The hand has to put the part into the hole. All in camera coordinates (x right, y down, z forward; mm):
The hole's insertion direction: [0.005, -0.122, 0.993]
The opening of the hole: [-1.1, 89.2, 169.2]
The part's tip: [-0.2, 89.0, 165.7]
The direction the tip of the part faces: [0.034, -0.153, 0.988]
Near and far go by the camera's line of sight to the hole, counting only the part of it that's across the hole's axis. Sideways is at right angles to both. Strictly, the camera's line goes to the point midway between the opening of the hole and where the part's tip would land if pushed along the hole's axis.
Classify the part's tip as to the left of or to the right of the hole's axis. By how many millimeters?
right, 1 mm
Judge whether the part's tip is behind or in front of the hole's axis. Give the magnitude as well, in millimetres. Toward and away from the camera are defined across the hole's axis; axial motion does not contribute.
in front, 1 mm
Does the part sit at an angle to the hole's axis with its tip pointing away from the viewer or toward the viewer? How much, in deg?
toward, 2 deg
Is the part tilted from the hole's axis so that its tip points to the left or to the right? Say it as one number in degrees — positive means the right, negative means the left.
2
